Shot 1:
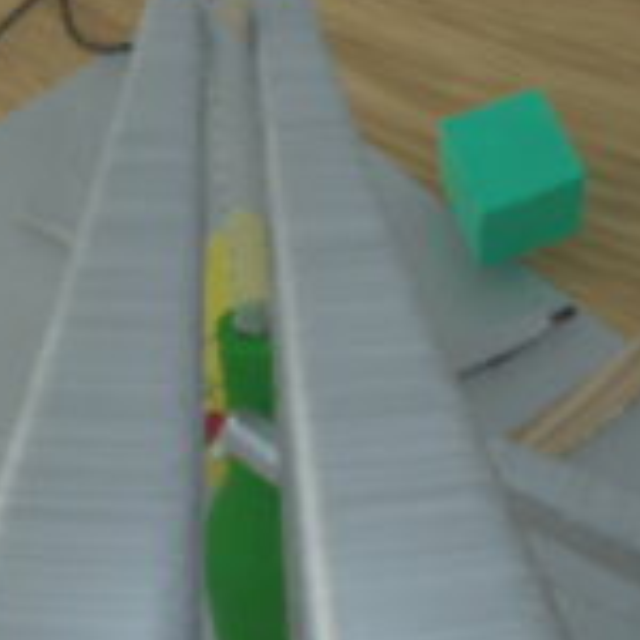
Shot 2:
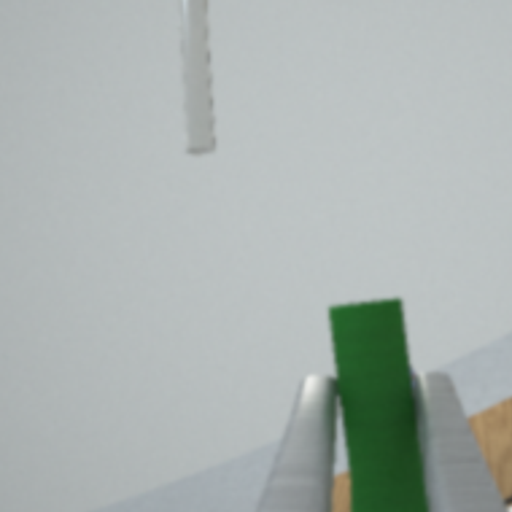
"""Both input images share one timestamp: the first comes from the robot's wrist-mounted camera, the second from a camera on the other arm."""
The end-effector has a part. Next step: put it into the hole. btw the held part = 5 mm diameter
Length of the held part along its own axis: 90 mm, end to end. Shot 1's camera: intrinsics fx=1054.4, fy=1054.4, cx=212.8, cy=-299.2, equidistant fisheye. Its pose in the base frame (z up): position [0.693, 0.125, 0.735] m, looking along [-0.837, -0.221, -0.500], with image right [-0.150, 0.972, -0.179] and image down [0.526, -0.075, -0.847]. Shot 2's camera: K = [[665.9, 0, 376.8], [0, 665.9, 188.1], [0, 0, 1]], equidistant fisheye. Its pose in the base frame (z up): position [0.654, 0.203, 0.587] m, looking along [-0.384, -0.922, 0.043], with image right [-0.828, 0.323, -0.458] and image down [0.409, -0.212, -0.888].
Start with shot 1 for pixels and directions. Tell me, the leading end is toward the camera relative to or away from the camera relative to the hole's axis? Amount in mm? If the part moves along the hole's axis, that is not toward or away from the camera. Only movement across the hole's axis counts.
Toward, 27.7 mm
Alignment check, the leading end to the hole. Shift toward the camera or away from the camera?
Away
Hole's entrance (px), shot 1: [255, 325]
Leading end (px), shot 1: [254, 322]
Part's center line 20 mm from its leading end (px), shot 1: [244, 203]
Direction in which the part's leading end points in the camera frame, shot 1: [0.08, 0.98, 0.18]
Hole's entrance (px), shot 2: [364, 302]
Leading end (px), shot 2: [201, 150]
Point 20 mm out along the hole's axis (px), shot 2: [351, 191]
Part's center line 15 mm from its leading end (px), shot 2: [195, 64]
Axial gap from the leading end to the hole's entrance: 27.3 mm
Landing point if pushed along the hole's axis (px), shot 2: [216, 319]
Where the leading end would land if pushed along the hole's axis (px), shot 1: [267, 451]
